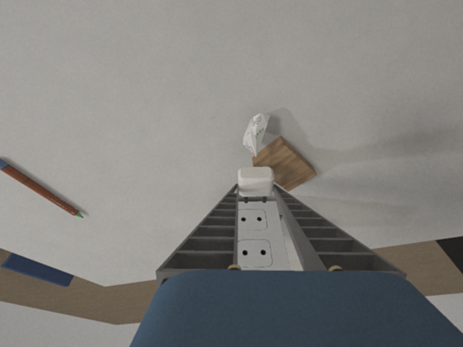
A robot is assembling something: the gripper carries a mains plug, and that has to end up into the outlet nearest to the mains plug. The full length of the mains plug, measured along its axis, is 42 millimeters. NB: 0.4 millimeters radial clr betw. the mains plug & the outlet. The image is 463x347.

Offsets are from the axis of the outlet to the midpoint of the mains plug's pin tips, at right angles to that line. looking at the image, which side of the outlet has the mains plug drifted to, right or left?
right
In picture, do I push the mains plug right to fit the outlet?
No
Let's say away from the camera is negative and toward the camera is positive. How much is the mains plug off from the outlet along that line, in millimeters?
+2 mm
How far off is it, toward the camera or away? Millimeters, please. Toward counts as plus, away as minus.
+2 mm
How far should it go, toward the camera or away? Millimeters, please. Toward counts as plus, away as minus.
-2 mm
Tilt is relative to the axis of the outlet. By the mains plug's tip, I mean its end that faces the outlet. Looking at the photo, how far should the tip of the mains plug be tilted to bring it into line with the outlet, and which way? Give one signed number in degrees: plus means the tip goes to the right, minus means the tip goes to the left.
-2.8°
